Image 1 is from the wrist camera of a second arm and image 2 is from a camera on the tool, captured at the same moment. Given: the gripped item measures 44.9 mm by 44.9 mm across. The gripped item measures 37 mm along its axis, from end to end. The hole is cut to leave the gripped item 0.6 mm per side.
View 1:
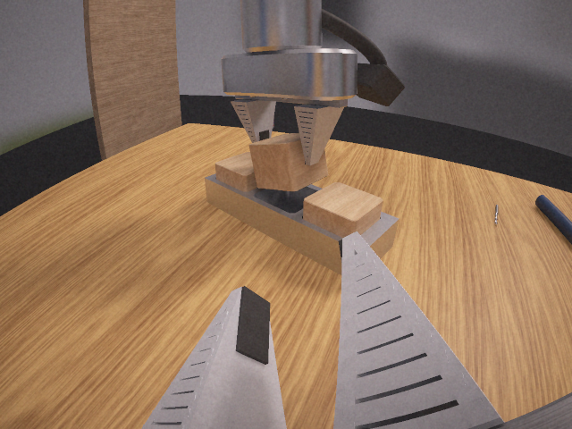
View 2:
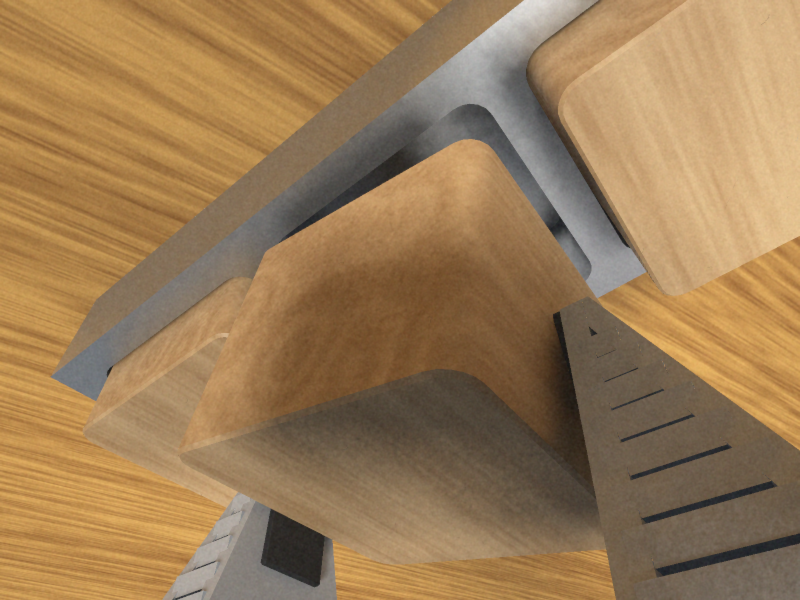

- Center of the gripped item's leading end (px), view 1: [292, 181]
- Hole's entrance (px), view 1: [289, 194]
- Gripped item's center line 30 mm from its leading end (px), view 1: [286, 146]
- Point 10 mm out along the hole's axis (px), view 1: [290, 184]
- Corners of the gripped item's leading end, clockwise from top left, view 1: [256, 187], [290, 172], [329, 175], [295, 191]
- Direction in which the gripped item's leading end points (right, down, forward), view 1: [0.17, 0.92, 0.35]
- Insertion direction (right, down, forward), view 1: [-0.02, 0.86, 0.51]
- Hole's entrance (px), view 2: [439, 263]
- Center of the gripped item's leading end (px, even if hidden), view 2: [435, 289]
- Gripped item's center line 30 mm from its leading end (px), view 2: [414, 450]
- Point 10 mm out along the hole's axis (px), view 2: [445, 295]
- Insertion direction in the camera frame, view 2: [-0.05, -0.64, 0.77]
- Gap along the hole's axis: 11.5 mm
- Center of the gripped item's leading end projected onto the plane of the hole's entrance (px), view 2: [429, 251]
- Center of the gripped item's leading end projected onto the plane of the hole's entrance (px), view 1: [292, 193]

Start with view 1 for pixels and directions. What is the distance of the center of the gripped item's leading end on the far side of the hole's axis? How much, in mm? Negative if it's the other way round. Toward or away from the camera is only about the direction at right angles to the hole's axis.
2.6

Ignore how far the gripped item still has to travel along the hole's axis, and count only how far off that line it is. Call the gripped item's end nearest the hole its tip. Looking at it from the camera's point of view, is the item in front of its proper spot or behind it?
behind

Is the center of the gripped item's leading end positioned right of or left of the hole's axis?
Right

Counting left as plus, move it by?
2.3 mm

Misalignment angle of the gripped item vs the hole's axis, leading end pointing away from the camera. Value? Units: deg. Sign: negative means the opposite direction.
-9

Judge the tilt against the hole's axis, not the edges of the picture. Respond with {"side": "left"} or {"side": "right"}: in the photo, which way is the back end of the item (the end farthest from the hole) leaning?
{"side": "left"}

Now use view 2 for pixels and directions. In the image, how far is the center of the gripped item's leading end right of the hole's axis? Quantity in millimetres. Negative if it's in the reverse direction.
-1.5

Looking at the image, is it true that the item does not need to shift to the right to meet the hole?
No

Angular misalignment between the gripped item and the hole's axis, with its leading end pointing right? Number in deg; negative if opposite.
13
